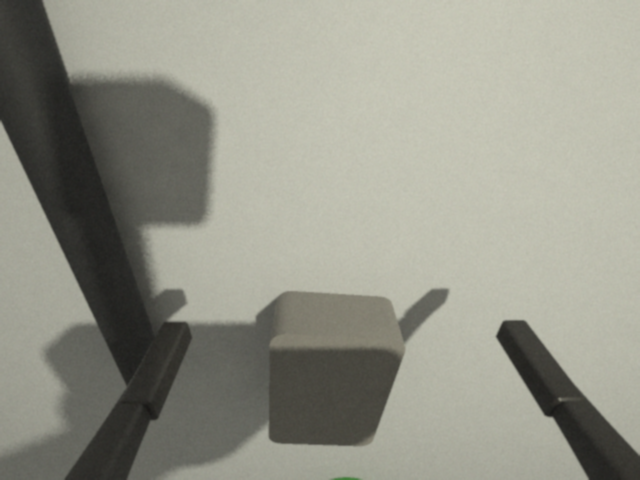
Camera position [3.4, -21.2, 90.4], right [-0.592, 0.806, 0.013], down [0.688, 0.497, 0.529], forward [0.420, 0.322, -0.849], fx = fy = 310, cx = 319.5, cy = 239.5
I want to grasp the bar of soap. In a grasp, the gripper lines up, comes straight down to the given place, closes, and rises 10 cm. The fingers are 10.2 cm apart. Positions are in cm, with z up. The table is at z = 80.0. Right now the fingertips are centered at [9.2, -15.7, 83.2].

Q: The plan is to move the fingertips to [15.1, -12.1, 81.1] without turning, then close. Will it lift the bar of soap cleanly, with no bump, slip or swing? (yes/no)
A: yes
